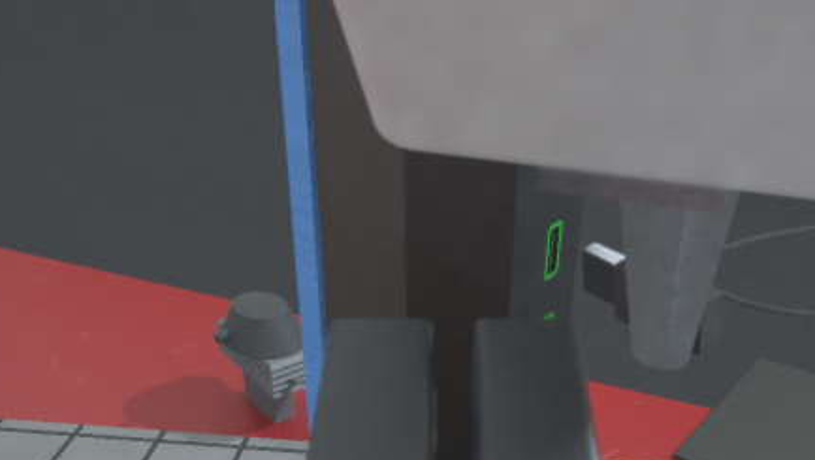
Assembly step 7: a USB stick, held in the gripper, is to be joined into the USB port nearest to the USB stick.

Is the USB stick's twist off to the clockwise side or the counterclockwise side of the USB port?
counterclockwise

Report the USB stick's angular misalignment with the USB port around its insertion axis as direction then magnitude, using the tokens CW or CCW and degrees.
CCW 11.7

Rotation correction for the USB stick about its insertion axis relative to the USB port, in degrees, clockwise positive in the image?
+11.7

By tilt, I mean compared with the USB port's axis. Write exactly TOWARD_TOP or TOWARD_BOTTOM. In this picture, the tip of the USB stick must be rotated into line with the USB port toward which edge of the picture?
TOWARD_BOTTOM

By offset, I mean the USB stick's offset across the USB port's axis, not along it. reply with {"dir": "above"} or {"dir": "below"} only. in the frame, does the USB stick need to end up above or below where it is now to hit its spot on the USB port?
{"dir": "above"}

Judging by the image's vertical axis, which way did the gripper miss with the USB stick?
Down

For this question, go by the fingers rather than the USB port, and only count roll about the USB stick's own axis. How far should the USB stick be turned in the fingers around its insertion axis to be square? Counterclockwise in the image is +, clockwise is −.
25.0°

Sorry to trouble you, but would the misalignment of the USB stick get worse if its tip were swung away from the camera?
Yes

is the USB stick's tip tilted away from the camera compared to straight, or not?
yes

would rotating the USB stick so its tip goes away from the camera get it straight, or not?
no
